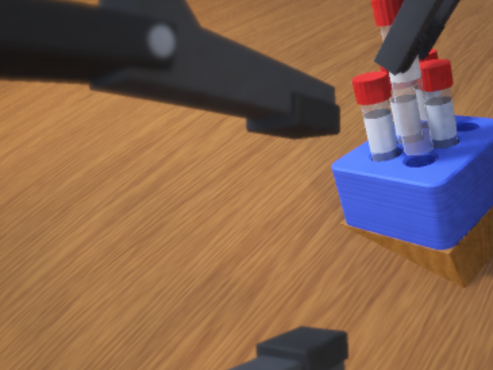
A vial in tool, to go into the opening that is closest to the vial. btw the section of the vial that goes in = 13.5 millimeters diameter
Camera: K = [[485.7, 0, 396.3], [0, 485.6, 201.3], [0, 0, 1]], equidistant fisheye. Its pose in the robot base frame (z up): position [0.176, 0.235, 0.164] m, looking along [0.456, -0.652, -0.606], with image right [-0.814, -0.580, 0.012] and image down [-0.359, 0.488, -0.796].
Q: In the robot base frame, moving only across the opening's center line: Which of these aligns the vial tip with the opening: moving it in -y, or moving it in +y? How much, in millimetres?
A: 0 mm

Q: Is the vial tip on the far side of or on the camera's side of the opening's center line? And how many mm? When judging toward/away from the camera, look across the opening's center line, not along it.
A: 0 mm

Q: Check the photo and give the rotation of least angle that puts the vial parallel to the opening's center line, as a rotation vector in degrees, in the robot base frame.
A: [0, 0, 0]

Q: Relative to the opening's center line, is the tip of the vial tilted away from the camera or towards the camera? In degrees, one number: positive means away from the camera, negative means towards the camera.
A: 0

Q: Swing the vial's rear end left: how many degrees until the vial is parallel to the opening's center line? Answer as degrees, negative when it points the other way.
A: 0

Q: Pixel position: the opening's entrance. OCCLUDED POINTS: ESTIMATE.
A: (420, 159)

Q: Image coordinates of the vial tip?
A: (419, 151)

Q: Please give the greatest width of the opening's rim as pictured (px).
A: 31

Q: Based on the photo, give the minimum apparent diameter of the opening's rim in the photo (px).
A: 13

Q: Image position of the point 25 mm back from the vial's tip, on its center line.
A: (410, 100)

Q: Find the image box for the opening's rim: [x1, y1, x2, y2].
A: [405, 152, 435, 166]

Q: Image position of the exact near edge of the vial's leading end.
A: (420, 156)

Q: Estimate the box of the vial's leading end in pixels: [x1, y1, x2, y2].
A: [406, 145, 432, 156]

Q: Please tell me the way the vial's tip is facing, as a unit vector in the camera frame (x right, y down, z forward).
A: [0.18, 0.86, 0.48]

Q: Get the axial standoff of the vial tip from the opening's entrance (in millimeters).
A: 4

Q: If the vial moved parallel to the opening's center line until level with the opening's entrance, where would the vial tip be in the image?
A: (420, 159)

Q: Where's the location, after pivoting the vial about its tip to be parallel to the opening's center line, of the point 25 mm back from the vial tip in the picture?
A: (410, 100)

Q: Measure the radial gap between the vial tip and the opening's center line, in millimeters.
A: 0

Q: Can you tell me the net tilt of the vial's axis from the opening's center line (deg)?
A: 0
